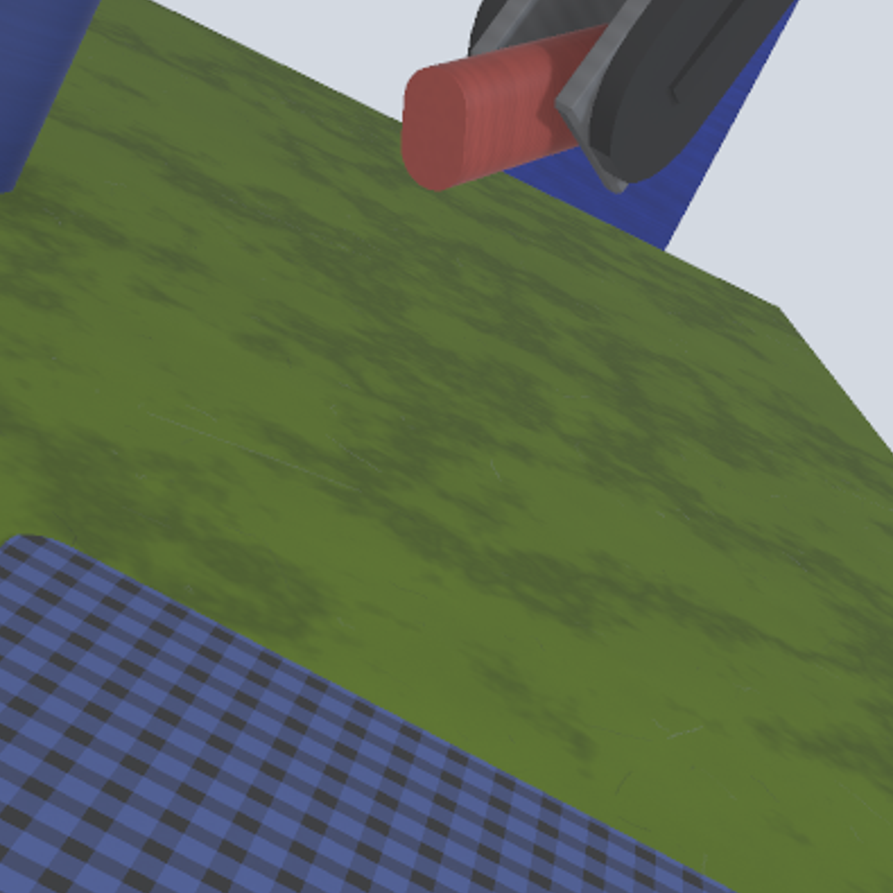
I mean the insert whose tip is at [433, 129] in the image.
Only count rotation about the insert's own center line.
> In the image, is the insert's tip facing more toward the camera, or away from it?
Toward
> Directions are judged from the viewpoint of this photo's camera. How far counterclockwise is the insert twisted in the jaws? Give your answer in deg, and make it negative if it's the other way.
15
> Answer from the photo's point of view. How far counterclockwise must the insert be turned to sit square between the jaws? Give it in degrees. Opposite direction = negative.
-15
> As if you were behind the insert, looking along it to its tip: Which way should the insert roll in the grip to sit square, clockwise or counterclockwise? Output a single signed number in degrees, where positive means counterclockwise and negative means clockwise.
15
